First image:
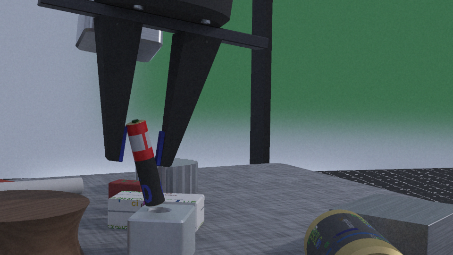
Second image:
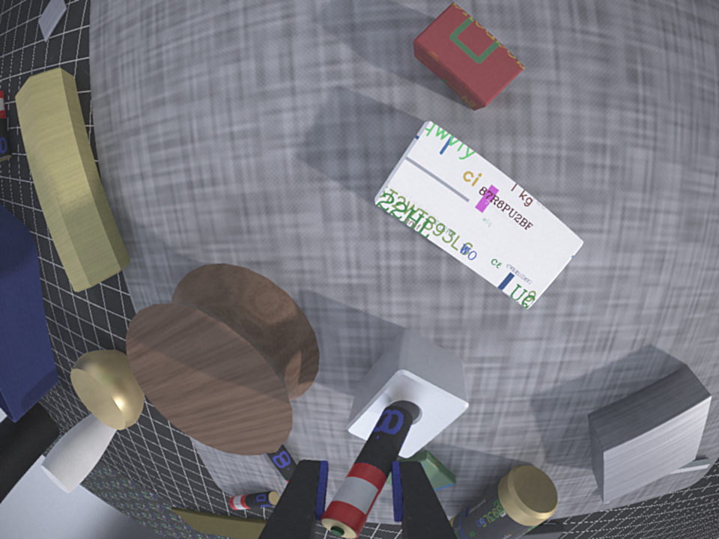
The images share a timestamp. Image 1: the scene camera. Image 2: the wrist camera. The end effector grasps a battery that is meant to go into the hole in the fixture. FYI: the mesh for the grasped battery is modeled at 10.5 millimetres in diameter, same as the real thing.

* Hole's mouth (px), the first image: (159, 210)
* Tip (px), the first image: (155, 203)
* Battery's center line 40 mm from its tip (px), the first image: (137, 129)
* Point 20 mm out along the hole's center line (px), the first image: (159, 172)
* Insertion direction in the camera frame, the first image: [-0.01, 1.00, 0.09]
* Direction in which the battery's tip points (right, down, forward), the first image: [0.21, 0.96, 0.20]
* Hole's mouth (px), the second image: (402, 413)
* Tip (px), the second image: (398, 416)
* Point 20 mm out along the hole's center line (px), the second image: (397, 460)
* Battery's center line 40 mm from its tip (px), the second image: (345, 516)
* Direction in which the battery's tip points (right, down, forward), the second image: [0.40, -0.37, 0.84]
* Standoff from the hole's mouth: 3.3 mm
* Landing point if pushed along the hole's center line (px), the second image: (399, 409)
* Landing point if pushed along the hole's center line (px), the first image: (155, 209)
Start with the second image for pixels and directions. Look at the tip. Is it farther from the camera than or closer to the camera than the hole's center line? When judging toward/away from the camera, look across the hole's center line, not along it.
Closer
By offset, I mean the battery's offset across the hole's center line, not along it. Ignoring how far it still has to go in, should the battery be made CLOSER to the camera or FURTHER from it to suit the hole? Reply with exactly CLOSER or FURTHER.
FURTHER
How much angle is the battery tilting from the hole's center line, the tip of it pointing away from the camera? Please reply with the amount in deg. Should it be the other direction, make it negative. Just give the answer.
-1
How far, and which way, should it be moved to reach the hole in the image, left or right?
1.5 mm right
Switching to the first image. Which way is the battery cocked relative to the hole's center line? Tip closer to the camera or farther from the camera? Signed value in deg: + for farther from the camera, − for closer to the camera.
5
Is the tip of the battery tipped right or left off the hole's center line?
Right
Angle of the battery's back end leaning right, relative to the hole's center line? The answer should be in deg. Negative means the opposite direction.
-13
